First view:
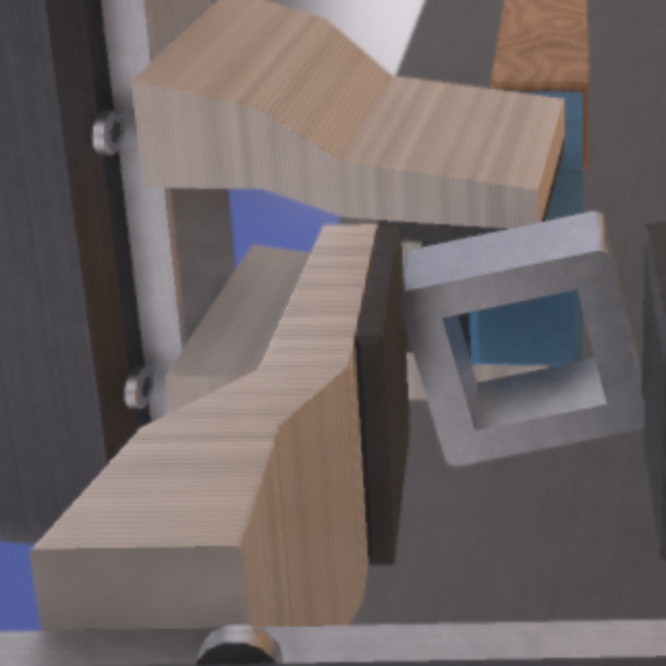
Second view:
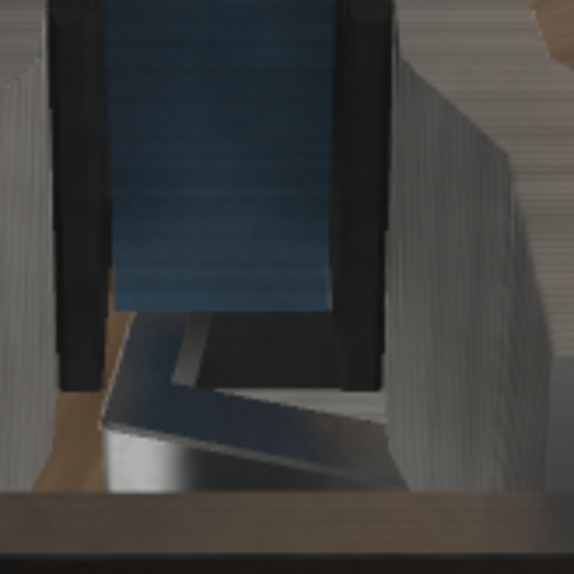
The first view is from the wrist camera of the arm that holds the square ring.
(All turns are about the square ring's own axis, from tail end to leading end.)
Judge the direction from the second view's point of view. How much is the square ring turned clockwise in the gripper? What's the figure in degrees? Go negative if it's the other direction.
+12.5

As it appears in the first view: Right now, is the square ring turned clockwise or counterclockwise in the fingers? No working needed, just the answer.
Counterclockwise

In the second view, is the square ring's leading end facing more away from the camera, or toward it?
Toward

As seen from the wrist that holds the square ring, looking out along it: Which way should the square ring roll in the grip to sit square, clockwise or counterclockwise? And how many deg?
12.5° clockwise

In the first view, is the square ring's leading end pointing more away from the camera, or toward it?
Away

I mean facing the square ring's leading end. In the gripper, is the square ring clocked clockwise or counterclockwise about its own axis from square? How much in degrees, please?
12.5° clockwise
